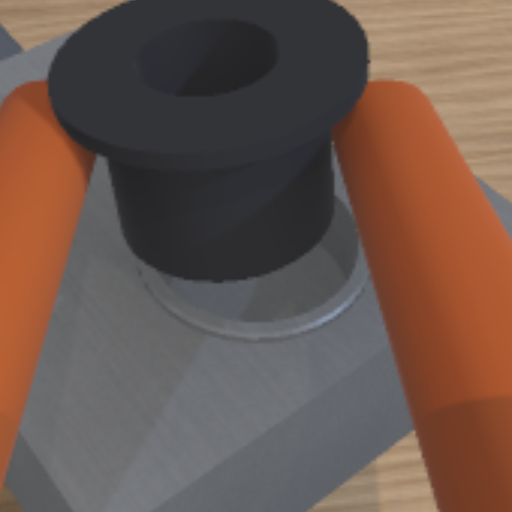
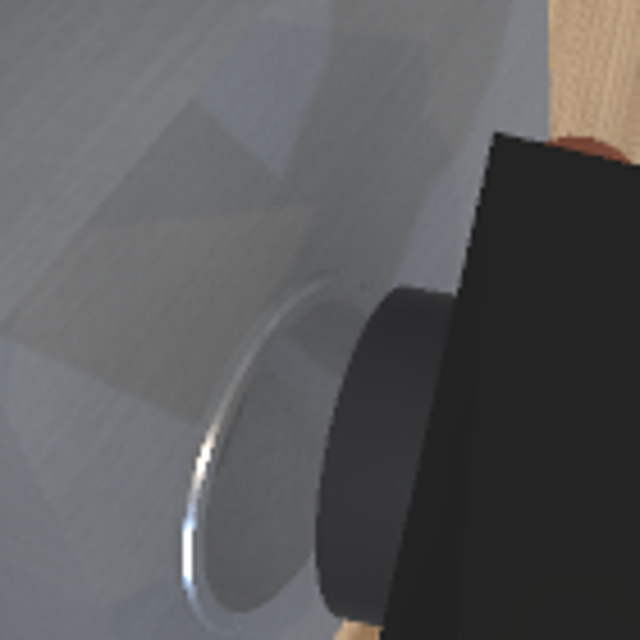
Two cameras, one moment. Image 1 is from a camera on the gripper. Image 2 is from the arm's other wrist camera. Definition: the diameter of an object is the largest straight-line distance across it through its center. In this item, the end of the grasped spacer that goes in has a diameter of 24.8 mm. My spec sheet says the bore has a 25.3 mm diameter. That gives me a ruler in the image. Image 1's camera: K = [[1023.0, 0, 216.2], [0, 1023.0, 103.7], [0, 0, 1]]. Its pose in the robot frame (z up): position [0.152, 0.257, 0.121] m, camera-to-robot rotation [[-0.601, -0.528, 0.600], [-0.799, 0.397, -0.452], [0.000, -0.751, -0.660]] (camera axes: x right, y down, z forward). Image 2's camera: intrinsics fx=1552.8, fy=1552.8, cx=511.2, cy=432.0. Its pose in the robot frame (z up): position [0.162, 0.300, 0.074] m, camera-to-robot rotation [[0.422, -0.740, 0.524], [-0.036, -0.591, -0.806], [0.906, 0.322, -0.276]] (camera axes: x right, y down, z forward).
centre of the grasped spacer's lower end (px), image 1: [227, 206]
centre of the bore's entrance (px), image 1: [254, 236]
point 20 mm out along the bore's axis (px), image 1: [258, 113]
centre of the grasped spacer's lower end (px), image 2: [377, 452]
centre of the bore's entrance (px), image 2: [295, 456]
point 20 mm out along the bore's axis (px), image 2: [533, 546]
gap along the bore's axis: 7.2 mm
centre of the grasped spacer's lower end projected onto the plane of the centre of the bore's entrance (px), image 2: [293, 421]
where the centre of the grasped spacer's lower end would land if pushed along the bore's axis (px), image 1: [226, 247]

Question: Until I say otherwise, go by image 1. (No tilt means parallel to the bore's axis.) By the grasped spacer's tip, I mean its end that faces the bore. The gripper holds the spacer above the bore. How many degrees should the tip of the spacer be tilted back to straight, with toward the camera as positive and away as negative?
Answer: -7°

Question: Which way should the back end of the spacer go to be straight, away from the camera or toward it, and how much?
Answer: Toward the camera, 7 degrees.

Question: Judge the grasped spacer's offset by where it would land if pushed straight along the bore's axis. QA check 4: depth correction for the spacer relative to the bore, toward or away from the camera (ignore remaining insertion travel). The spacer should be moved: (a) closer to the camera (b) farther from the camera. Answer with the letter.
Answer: b

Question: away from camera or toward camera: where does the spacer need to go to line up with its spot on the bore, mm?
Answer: away from camera, 1.7 mm
